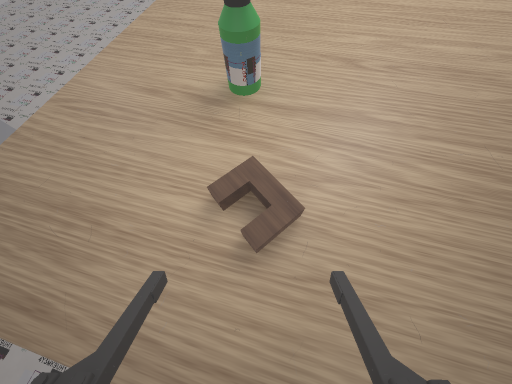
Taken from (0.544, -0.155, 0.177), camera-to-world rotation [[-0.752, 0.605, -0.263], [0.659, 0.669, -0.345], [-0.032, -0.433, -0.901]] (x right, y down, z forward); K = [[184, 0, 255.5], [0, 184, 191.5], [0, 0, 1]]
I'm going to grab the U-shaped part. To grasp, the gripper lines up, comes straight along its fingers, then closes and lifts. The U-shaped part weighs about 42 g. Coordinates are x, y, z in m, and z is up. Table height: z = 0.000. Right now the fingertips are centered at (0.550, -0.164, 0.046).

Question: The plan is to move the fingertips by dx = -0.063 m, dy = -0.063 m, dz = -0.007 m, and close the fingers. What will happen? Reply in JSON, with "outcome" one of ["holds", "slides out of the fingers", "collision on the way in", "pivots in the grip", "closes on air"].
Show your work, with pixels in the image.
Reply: Open fingertips: (197, 168) and (316, 166)
Their height above the table: 0.039 m
Way in: clear.
Between the pads: nothing. They close 0.017 m to the side of it.
Answer: {"outcome": "closes on air"}
